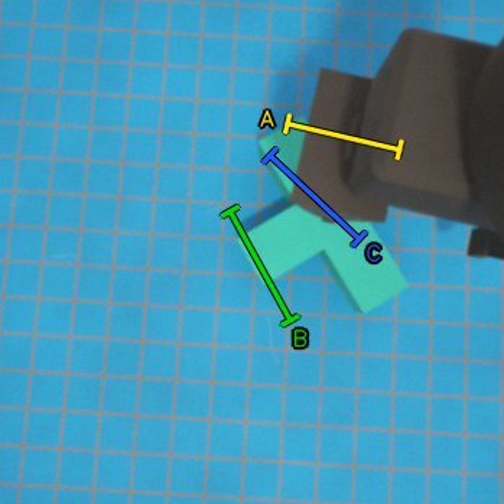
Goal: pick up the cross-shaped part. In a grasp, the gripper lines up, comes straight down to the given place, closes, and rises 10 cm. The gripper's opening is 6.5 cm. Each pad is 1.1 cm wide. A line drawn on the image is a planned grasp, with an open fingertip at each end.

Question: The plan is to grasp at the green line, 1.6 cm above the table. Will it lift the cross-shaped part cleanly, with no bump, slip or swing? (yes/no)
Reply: yes
